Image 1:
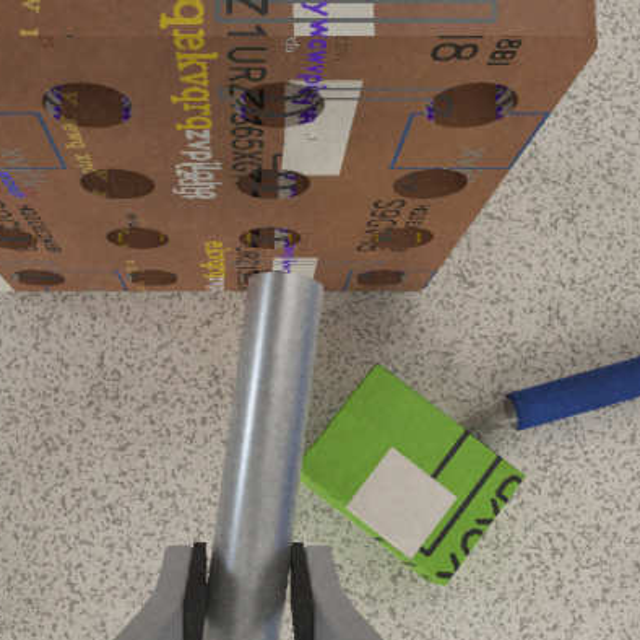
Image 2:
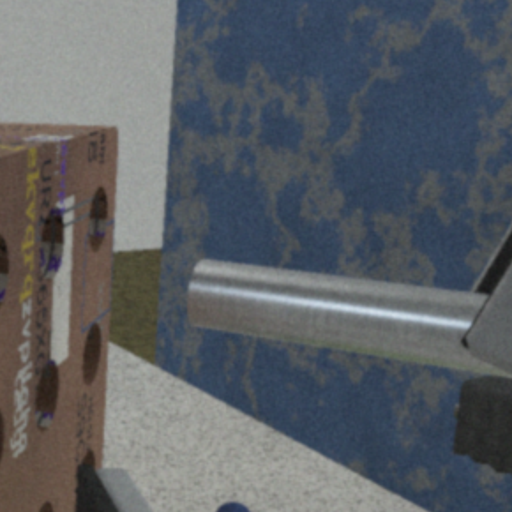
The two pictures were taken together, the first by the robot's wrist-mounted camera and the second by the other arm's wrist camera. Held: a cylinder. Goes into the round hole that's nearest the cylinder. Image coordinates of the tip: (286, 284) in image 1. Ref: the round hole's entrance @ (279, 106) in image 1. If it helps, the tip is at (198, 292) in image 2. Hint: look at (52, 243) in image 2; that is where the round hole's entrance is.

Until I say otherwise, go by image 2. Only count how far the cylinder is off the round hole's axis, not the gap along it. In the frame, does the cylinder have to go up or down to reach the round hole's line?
It has to go up in the frame.
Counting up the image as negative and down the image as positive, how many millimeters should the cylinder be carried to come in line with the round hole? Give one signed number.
-7.0 mm
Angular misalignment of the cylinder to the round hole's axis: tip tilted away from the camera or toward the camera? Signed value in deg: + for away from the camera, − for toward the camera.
7
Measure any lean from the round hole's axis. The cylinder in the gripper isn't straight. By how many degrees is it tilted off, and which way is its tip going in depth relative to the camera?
7°, tip away from the camera
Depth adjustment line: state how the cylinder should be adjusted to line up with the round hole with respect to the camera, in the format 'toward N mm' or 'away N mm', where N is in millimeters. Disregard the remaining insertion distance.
toward 2.9 mm
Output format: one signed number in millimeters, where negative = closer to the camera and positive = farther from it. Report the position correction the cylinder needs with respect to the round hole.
-2.9
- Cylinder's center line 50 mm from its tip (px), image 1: (249, 569)
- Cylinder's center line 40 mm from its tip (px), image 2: (424, 325)
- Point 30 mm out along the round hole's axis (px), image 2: (200, 257)
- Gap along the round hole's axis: 30.0 mm
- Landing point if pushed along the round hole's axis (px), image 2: (53, 277)
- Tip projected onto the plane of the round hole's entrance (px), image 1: (284, 126)
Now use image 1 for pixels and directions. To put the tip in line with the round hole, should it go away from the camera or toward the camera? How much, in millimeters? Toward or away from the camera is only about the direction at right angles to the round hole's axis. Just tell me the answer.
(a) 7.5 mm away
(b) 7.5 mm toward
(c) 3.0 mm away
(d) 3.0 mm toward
b
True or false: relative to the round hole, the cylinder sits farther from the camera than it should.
True
